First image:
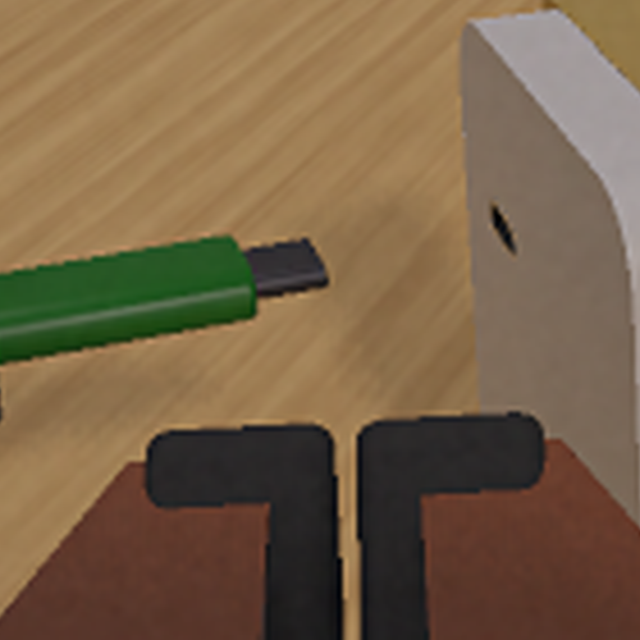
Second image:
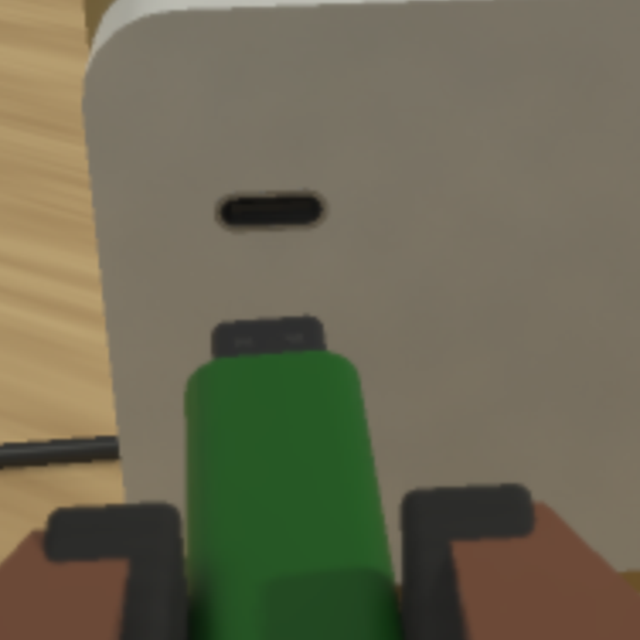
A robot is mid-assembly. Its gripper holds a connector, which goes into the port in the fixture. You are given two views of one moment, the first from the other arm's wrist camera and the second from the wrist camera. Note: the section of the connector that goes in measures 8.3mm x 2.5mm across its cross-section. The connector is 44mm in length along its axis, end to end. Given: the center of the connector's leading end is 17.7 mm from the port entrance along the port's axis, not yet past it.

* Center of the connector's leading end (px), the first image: [318, 262]
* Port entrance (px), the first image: [502, 227]
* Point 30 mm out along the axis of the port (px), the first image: [185, 276]
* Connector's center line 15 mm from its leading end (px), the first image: [157, 290]
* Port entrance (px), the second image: [271, 211]
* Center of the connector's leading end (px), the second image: [267, 331]
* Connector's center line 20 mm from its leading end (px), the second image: [282, 496]
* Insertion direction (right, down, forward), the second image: [-0.07, -0.44, 0.90]
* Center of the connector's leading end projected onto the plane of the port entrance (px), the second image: [268, 219]
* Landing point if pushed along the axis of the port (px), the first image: [502, 234]

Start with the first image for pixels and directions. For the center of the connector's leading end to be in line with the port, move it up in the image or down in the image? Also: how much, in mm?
0.6 mm up

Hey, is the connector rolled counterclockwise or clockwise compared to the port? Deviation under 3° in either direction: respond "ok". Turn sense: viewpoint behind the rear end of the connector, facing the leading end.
ok

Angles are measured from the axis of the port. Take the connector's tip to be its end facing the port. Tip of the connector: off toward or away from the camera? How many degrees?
Away, 3°

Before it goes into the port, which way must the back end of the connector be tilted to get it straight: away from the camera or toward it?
The back end must be tilted 3° away from the camera.

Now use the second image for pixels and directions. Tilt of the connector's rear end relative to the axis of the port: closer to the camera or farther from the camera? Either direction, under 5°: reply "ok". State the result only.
ok
